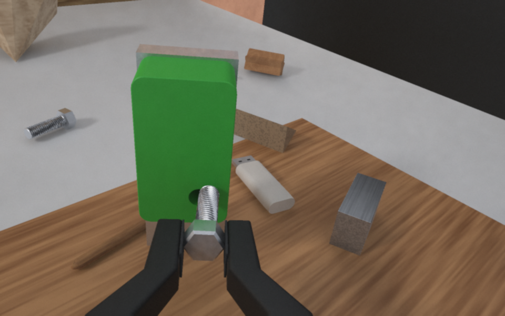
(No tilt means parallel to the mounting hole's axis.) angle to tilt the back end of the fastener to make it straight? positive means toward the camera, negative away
-4.6°
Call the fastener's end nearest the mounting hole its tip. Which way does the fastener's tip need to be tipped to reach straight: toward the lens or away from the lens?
Toward the lens, by 4.6°.
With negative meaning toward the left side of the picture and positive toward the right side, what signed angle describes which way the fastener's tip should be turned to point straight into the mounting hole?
-2.7°
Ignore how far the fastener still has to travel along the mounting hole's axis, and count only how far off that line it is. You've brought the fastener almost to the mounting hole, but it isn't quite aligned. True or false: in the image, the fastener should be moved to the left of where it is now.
True
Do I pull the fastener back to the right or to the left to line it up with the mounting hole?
left
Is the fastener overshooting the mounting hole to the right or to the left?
right
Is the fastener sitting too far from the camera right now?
No
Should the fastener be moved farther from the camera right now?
Yes
